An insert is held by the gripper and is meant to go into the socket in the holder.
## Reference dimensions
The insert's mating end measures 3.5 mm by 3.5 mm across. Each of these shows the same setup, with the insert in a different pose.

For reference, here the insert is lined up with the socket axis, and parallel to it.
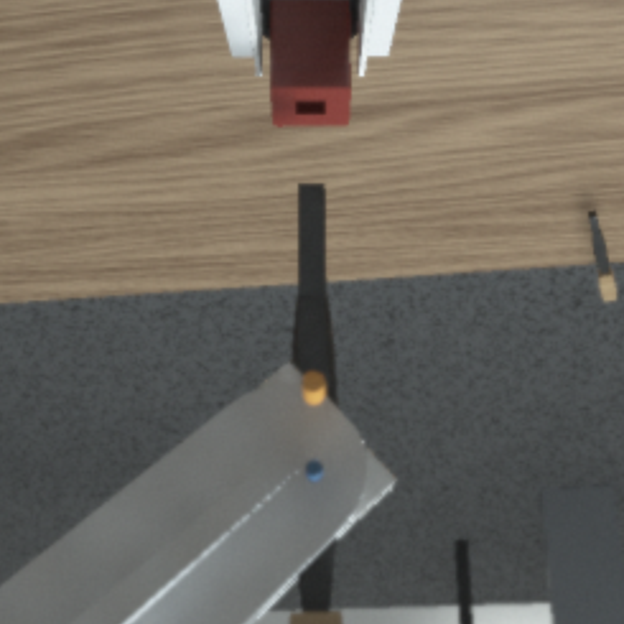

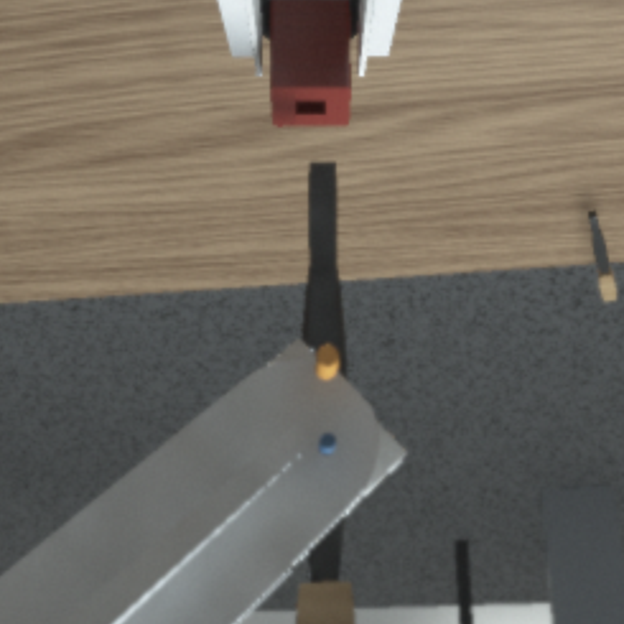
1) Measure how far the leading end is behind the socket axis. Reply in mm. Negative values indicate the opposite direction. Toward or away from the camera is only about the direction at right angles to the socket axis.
0.3
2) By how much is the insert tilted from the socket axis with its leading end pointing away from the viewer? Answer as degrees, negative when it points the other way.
-1
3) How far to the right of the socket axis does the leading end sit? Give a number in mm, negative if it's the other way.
1.5
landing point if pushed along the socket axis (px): [321, 108]

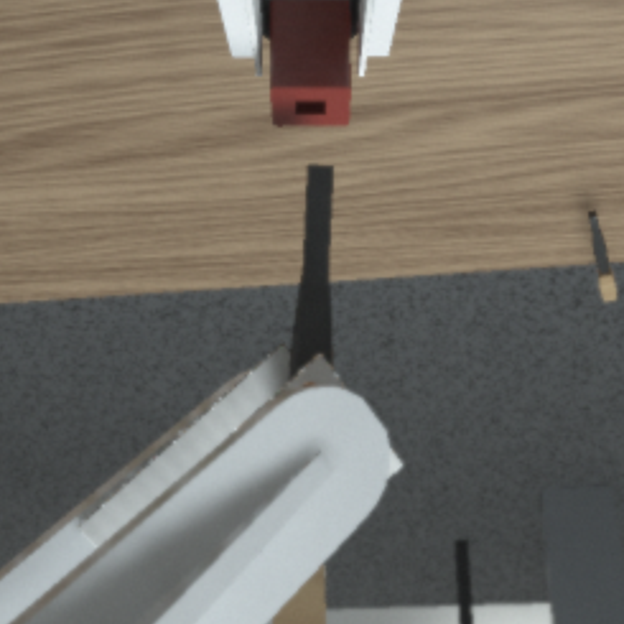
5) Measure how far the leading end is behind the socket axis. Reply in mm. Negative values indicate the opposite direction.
0.9
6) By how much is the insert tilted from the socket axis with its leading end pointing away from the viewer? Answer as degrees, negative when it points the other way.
-21
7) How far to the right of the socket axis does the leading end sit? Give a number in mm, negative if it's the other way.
1.2
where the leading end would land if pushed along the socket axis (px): [320, 110]

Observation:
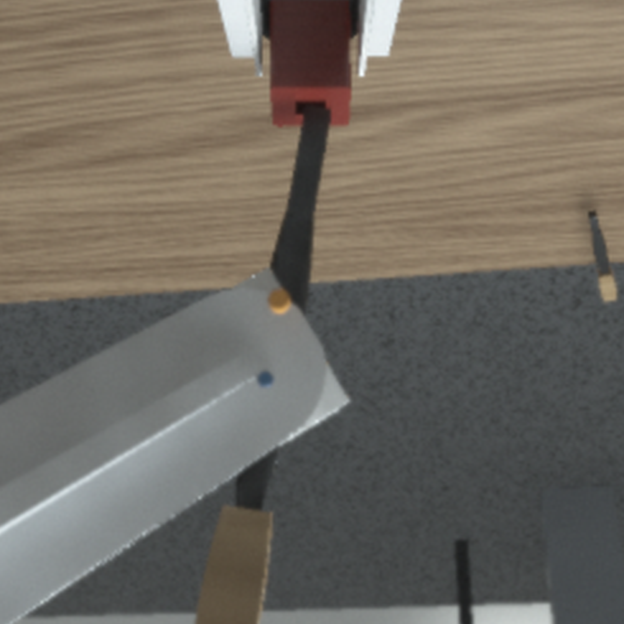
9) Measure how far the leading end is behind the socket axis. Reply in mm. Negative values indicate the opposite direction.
-0.1
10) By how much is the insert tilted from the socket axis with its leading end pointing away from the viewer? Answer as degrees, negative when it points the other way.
-6
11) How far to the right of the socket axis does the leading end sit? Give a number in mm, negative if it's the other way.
1.0
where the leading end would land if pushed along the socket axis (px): [318, 107]

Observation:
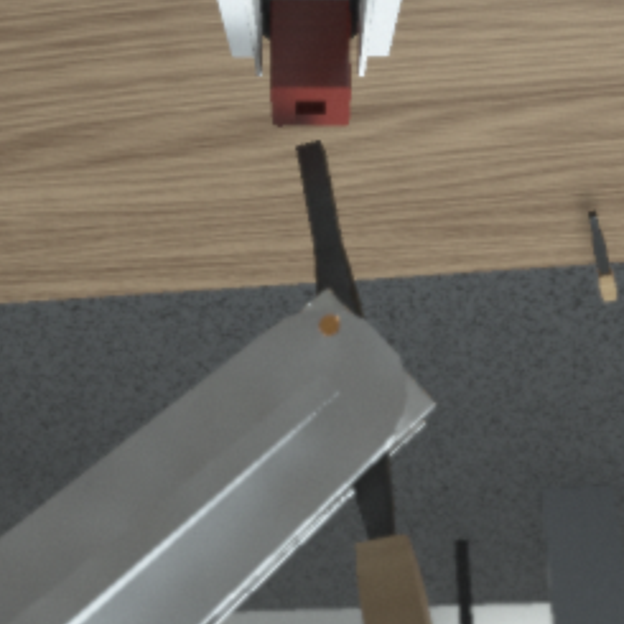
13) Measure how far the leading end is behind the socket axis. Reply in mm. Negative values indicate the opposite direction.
3.5
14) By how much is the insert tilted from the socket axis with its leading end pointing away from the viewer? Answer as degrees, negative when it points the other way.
0
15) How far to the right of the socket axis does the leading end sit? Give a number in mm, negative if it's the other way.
-0.1
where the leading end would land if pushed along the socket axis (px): [310, 120]
